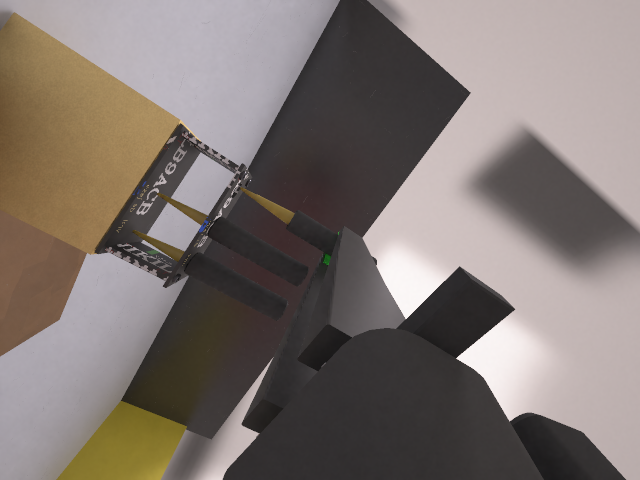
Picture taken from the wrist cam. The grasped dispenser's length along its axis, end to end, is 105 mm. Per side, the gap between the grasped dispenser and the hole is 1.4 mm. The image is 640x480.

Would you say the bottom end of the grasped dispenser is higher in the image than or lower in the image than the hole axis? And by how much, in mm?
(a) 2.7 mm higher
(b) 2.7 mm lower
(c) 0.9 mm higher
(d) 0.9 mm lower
a

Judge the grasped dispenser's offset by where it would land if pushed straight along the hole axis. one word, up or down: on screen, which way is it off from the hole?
up

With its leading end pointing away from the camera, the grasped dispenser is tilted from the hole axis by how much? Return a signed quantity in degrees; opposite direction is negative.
-1

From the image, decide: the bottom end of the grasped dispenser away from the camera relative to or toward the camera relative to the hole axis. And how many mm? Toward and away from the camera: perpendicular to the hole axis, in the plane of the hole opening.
Hard to tell from this view: somewhere between 8.0 mm toward and 5.0 mm away. I'd look again from closer, or from another side.
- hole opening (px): (236, 190)
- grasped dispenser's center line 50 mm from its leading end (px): (307, 228)
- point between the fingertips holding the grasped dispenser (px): (341, 246)
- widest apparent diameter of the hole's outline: 18 px
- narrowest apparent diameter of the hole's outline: 4 px
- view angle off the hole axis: 79°
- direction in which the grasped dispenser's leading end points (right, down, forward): [-0.83, -0.51, -0.22]
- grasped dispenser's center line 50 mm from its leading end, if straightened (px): (307, 229)
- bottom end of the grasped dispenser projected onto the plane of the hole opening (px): (238, 186)
